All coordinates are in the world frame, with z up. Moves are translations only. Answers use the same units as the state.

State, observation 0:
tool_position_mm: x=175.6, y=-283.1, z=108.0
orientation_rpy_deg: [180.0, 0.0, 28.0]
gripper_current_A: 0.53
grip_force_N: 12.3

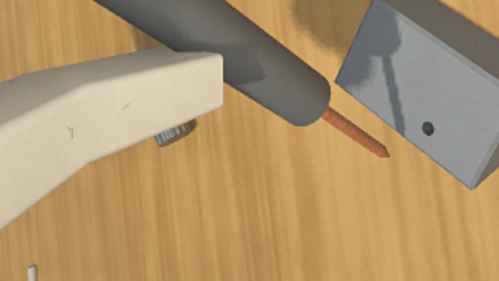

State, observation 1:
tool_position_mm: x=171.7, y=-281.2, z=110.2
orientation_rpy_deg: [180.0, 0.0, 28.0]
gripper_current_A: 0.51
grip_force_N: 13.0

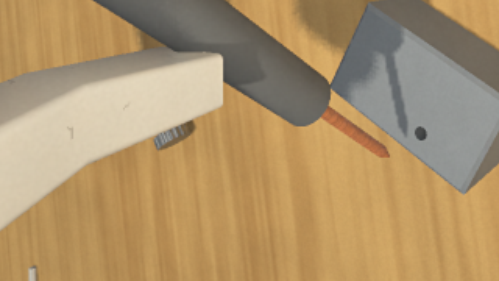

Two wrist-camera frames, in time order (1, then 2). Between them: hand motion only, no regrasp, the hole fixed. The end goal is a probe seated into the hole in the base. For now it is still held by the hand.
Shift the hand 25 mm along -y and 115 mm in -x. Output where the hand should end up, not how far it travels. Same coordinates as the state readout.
x=56.7, y=-306.2, z=110.2
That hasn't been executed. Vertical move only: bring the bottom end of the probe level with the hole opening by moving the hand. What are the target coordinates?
x=171.7, y=-281.2, z=96.9
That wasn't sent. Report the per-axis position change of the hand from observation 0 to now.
x=-3.9, y=1.9, z=2.2
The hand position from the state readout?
x=171.7, y=-281.2, z=110.2
